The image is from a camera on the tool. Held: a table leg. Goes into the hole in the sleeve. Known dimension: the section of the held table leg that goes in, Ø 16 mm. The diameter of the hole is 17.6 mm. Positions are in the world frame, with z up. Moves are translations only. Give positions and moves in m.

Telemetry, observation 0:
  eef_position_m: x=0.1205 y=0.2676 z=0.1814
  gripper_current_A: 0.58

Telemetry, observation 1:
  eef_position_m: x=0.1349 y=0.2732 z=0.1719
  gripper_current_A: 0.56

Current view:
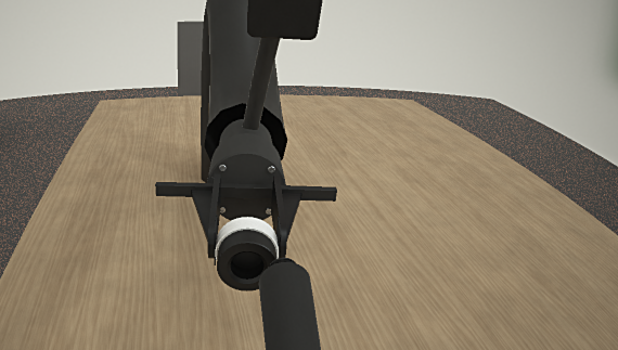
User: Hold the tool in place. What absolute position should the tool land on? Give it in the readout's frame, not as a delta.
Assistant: x=0.1349 y=0.2732 z=0.1719
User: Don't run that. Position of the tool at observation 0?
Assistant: x=0.1205 y=0.2676 z=0.1814
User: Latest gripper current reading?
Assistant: 0.56 A
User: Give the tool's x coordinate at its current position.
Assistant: 0.1349 m
